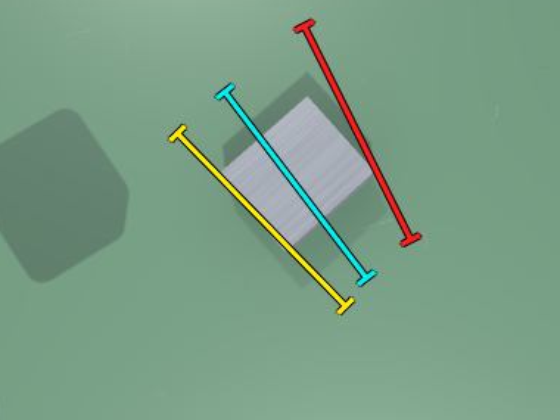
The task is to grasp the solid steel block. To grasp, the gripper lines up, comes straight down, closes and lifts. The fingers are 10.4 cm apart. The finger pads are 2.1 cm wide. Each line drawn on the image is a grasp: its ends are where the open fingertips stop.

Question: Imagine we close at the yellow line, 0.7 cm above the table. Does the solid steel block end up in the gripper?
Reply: Yes
